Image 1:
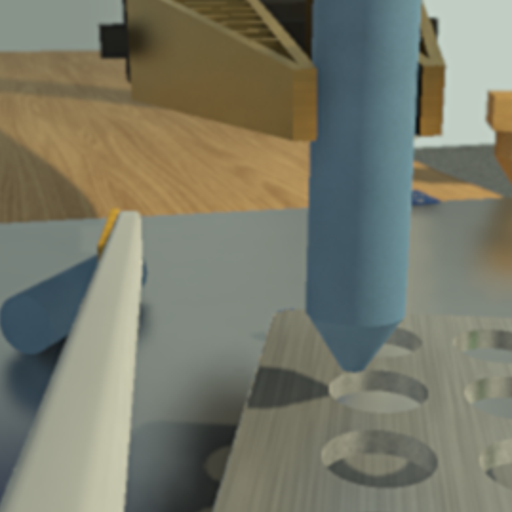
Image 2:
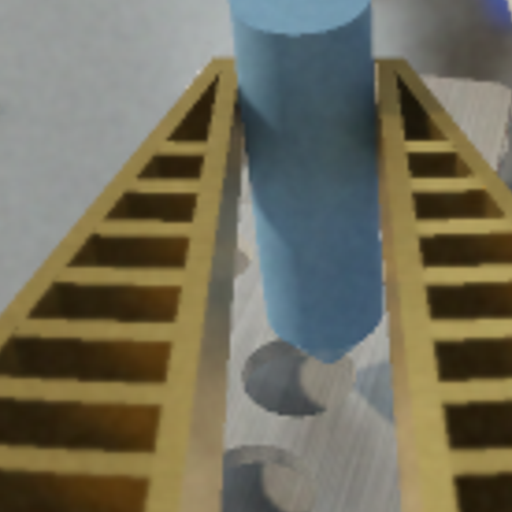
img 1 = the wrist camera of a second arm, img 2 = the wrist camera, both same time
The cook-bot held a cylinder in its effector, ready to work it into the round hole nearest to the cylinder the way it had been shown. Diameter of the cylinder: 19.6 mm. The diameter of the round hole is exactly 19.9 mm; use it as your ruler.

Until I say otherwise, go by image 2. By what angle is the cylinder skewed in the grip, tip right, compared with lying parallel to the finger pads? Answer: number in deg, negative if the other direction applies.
+2

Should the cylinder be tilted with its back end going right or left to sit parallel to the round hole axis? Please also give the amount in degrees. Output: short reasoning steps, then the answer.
Tip at (329, 353)
50 mm back along its center line: (310, 129)
If it were straight, that would be at (317, 117)
The difference has a component of 8.4 px left
At about 6.78 px/mm, that's 8.4 / 6.78 = 1.2 mm
Its back end leans asin(1.2 / 50) = 1° that way, so its tip points right
So: Right, 1 degree

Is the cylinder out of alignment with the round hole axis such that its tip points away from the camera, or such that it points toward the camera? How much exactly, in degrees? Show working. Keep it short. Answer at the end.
If it were straight, the cylinder would be seen about 45° from end-on
It's seen about 41° from end-on
Its back end leans 45 - 41 = 4° toward the camera, so its tip points away from the camera
So: Away, 4 degrees

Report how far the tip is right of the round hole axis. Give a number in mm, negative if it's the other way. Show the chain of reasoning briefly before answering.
Tip at (329, 353), round hole at (298, 375)
Gap along the axis ≈ 5.1 mm
Pushed straight in, it lands at (330, 373)
Its miss has a component of 31.6 px right
Scale that way ≈ 5.77 px/mm
Offset = 31.6 / 5.77 = 5.5 mm
So: +5.5
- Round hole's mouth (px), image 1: (378, 390)
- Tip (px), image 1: (352, 368)
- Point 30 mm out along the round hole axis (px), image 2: (289, 247)
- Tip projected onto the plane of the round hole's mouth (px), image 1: (352, 392)
